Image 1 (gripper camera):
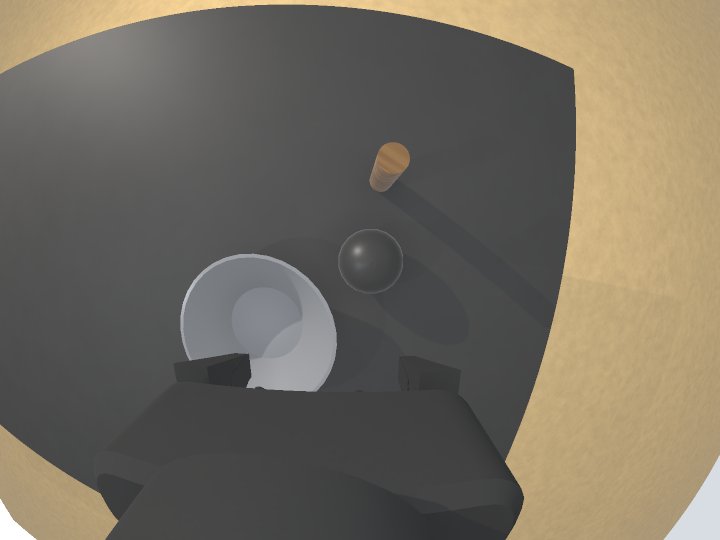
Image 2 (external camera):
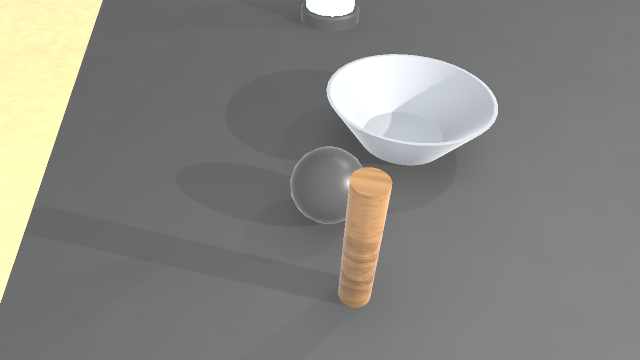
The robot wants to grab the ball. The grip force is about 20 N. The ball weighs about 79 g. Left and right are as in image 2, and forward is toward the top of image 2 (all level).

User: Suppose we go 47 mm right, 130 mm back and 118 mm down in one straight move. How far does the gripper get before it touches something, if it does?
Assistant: About 134 mm
